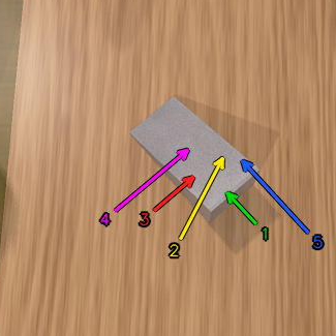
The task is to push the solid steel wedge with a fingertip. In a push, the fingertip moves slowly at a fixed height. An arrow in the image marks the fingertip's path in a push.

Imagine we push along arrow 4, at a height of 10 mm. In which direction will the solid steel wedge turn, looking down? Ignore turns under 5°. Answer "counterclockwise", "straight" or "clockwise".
clockwise
